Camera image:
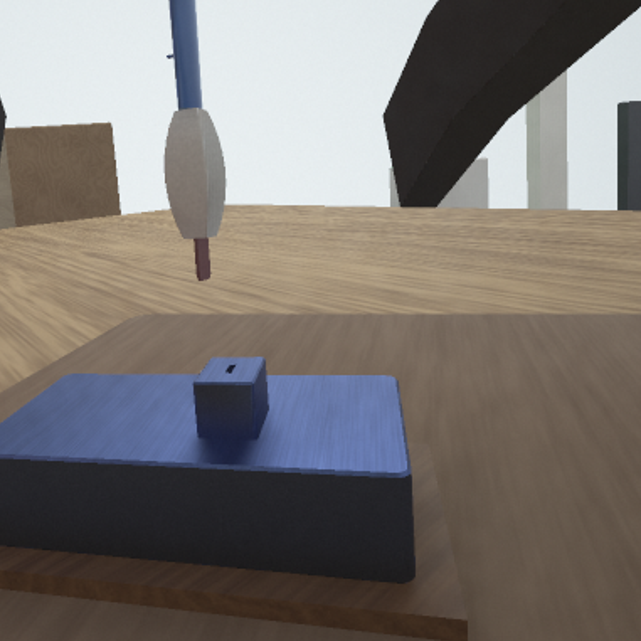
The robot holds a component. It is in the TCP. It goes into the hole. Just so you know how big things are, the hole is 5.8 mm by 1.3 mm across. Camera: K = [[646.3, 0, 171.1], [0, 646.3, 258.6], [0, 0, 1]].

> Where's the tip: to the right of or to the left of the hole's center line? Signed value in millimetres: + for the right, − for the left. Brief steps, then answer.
Tip at [203, 280], hole at [230, 368]
Gap along the axis ≈ 18.0 mm
Pushed straight in, it lands at [210, 367]
Its miss has a component of 19.4 px to the left
Scale that way ≈ 5.01 px/mm
Offset = 19.4 / 5.01 = 3.9 mm
So: -3.9
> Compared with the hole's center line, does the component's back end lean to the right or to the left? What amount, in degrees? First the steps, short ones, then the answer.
Tip at [203, 280]
50 mm back along its center line: [184, 23]
If it were straight, that would be at [181, 17]
The difference has a component of 2.3 px to the right
At about 5.27 px/mm, that's 2.3 / 5.27 = 0.4 mm
Its back end leans asin(0.4 / 50) = 0° that way
So: 0 degrees
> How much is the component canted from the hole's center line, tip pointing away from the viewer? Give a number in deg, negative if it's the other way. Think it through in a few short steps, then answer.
Tip at [203, 280]
50 mm back along its center line: [184, 23]
If it were straight, that would be at [181, 17]
The difference has a component of 5.1 px away from the viewer
At about 1.19 px/mm, that's 5.1 / 1.19 = 4.3 mm
Its back end leans asin(4.3 / 50) = 5° that way, so its tip points toward the viewer
So: -5
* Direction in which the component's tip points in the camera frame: [0.08, 1.00, 0.05]
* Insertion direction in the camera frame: [0.09, 0.99, 0.14]
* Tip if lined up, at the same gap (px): [223, 279]
